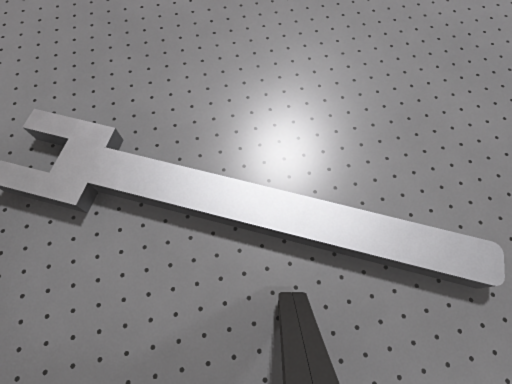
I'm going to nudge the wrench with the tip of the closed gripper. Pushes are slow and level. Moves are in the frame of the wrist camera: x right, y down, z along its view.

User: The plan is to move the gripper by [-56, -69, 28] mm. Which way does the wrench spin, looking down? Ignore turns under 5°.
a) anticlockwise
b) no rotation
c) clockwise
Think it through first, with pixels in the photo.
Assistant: The push goes from [291, 296] to [180, 149].
In the photo, it goes mostly up.
The center of mass is at [220, 199].
The push's line passes through the center of mass.
Pushing up, through the center of mass, slides it with almost no turn.
Answer: b

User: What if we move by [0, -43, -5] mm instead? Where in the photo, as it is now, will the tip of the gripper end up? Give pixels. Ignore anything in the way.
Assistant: [292, 199]

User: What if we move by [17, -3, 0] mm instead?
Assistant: [329, 290]

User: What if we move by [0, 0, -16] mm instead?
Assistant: [296, 310]
